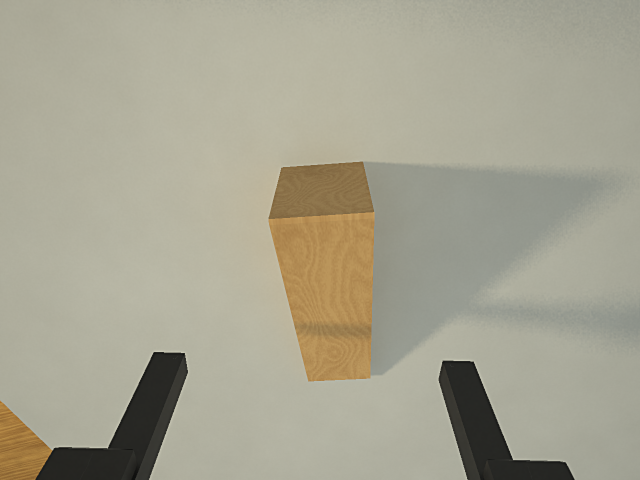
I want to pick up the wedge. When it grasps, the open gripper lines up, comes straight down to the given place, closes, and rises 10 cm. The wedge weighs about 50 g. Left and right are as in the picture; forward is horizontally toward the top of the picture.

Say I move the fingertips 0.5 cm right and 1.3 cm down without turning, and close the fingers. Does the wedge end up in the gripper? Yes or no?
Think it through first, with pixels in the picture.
Open fingertips: (209, 337) and (445, 344)
Their height above the table: 3.0 cm
Way in: clear.
Between the pads: nothing. They close 0.6 cm short of it.
Answer: No

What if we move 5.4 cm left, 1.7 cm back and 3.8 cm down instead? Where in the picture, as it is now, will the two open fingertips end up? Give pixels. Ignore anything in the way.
(98, 326) and (299, 332)

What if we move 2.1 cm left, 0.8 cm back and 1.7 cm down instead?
(149, 345) and (377, 351)
